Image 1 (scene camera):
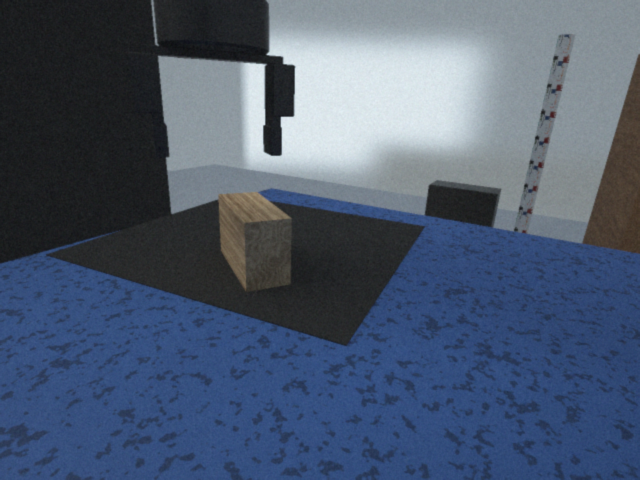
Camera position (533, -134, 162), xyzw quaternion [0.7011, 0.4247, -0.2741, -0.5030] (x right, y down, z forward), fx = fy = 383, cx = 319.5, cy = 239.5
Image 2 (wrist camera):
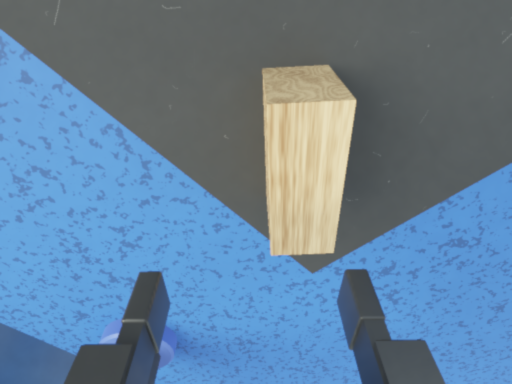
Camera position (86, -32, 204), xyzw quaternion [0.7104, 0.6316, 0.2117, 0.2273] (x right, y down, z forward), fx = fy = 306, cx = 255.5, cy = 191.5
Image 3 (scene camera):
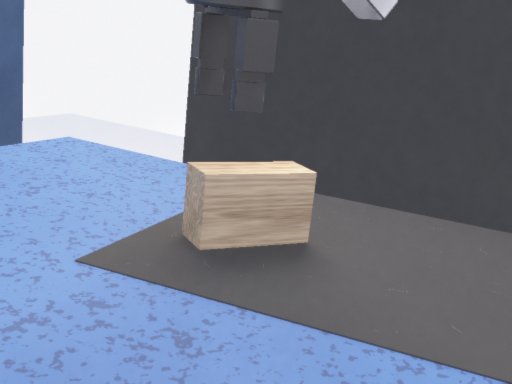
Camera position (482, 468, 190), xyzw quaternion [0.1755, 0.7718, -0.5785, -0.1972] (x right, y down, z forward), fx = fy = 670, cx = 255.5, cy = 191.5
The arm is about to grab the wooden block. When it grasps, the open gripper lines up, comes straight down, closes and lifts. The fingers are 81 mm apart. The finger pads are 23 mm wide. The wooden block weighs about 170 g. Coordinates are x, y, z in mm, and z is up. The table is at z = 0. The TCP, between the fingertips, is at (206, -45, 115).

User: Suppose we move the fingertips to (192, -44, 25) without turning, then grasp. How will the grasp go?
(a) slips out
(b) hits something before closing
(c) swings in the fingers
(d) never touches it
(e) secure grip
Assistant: b

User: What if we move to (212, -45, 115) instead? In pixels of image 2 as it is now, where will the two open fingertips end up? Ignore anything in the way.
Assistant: (170, 296) and (339, 294)

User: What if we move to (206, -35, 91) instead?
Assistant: (194, 249) and (347, 247)

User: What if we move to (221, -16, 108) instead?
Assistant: (233, 289) and (391, 287)

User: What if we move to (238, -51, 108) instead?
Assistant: (175, 314) and (322, 312)
